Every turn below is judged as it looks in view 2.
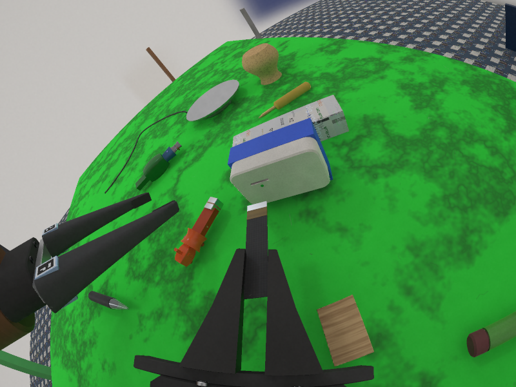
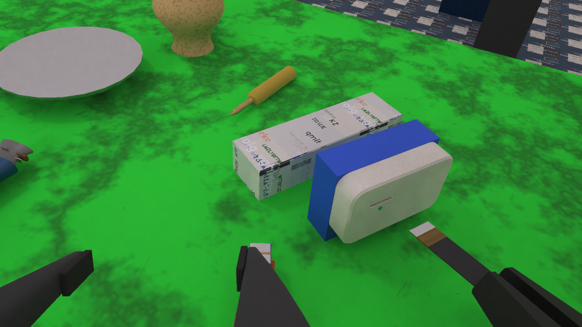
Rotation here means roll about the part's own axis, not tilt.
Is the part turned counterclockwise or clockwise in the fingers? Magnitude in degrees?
20 deg counterclockwise
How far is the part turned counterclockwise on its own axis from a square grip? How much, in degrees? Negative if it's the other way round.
+20
